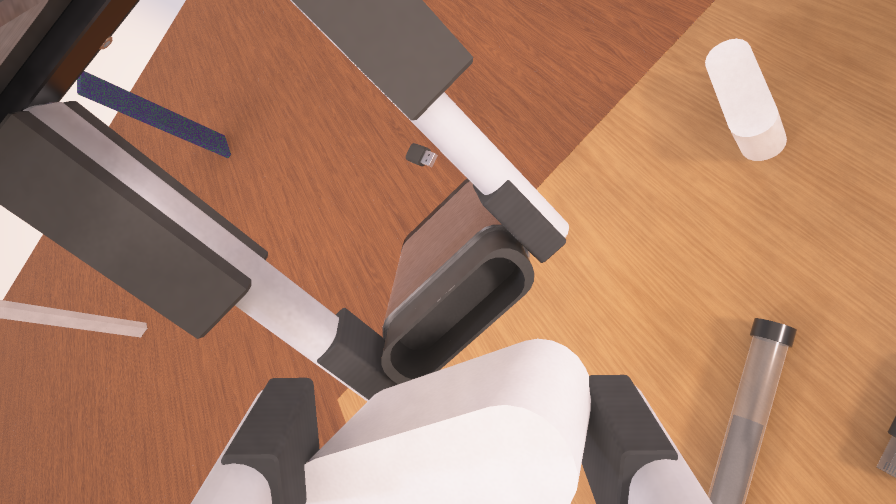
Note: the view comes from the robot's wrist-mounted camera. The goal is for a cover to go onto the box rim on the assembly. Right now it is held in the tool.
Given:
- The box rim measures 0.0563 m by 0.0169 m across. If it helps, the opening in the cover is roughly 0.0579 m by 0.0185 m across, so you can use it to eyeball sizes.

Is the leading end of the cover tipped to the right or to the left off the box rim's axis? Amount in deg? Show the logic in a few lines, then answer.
Leading end at (469, 407)
30 mm back along its center line: (423, 482)
If it were straight, that would be at (477, 498)
The difference has a component of 52.8 px to the left
At about 5.16 px/mm, that's 52.8 / 5.16 = 10.2 mm
Its back end leans asin(10.2 / 30) = 20° that way, so its leading end points to the right
Final answer: 20° right
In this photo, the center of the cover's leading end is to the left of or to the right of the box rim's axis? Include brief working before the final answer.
Leading end at (469, 407), box rim at (456, 320)
Gap along the axis ≈ 30.6 mm
Pushed straight on, it lands at (464, 347)
Its miss has a component of 6.5 px to the right
Scale that way ≈ 3.31 px/mm
Offset = 6.5 / 3.31 = 2.0 mm
Final answer: Right
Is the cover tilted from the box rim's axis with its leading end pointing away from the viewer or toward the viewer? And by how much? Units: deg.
6° away
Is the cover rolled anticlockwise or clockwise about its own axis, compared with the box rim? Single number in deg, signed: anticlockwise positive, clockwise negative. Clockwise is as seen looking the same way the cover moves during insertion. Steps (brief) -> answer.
Across its leading end, its midline runs from (450, 366) to (489, 447)
Matched to the box rim, that would run from (439, 371) to (499, 443)
So it's rolled about 17° clockwise
Final answer: -17
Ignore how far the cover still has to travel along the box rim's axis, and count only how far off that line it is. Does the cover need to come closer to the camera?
Yes.
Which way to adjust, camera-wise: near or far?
Near.
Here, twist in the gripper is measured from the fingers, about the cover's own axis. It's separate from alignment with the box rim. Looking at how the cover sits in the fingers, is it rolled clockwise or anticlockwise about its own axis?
Anticlockwise
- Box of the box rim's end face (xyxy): [381, 249, 534, 385]
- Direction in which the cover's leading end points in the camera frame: [0.33, -0.20, 0.92]
